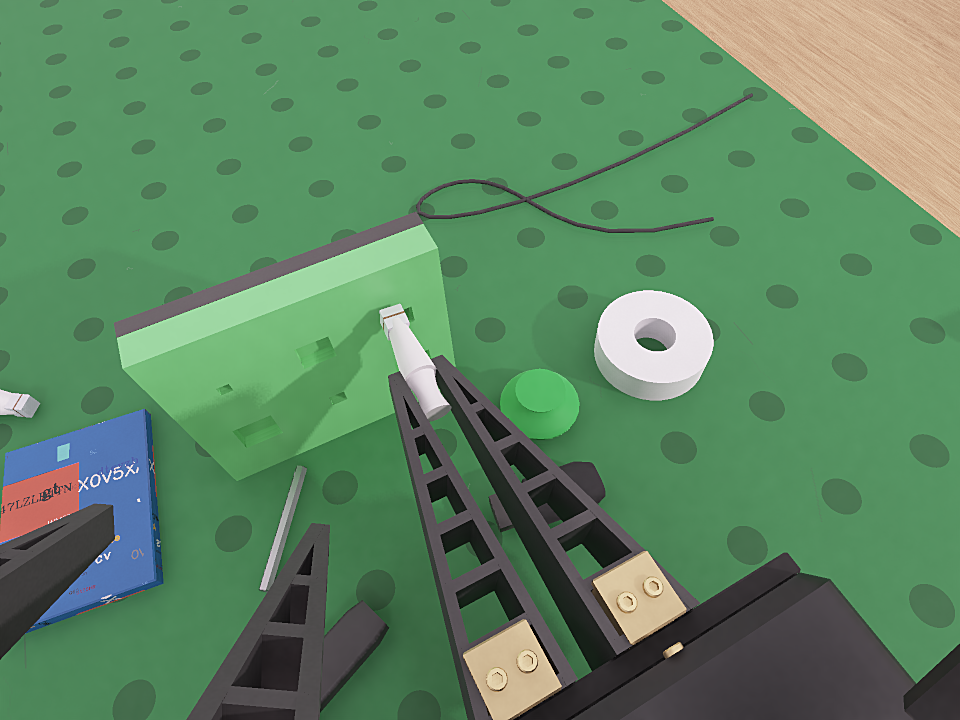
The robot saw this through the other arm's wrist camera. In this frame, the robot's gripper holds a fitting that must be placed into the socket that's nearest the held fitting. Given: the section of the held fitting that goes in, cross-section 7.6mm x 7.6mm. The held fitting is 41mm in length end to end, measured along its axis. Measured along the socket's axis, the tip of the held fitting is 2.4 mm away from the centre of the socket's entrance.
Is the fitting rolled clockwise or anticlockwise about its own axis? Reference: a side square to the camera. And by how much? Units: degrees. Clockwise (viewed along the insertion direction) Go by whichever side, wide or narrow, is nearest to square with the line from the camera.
clockwise, 13°

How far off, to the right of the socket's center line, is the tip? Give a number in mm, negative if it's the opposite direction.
-3

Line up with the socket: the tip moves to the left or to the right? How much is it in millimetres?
right, 3 mm

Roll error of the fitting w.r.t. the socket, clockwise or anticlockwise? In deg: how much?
clockwise, 7°

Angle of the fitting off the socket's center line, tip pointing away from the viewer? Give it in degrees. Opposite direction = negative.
-8

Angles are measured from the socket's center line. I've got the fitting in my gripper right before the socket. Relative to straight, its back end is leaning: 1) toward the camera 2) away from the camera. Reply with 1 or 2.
2

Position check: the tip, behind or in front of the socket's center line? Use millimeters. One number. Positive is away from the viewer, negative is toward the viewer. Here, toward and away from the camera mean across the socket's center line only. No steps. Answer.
-9

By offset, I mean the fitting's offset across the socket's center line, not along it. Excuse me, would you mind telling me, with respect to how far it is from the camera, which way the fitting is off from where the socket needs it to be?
Too near the camera

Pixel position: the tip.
(389,312)

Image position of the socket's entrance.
(402,318)

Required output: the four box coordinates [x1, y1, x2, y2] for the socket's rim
[388, 306, 414, 329]

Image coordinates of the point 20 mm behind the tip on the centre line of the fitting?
(412,360)

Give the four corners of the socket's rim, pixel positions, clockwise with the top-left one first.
(388,315), (411,306), (414,321), (392,329)

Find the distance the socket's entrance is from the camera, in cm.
22.1 cm

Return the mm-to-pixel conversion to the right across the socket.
2.8

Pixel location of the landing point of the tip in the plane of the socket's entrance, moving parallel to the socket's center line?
(387,307)

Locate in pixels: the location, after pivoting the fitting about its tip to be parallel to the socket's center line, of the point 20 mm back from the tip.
(411,355)
